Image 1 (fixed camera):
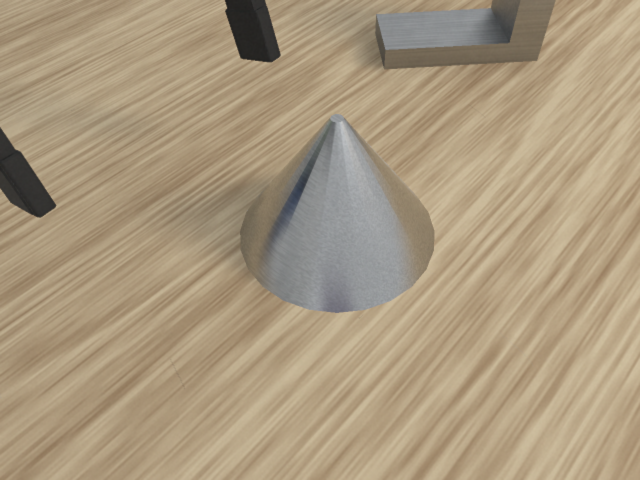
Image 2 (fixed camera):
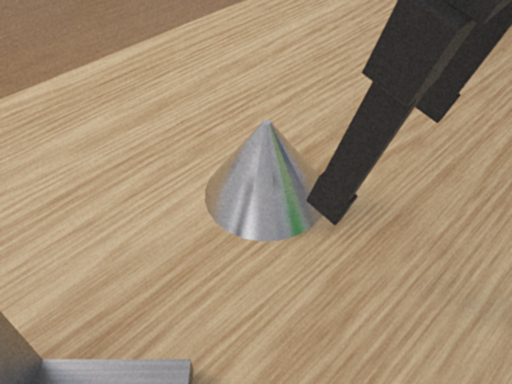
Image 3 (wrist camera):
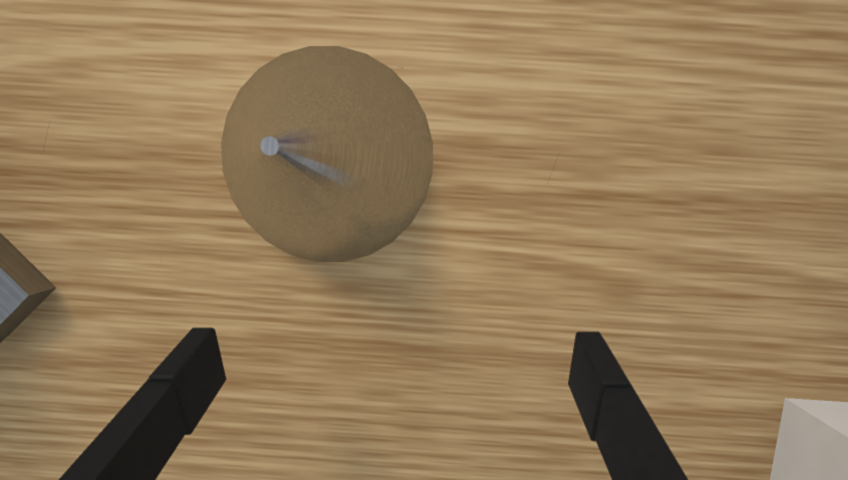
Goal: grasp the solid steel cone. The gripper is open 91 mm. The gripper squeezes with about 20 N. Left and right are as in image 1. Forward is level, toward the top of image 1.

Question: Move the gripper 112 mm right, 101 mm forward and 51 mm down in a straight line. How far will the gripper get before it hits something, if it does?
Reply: About 92 mm
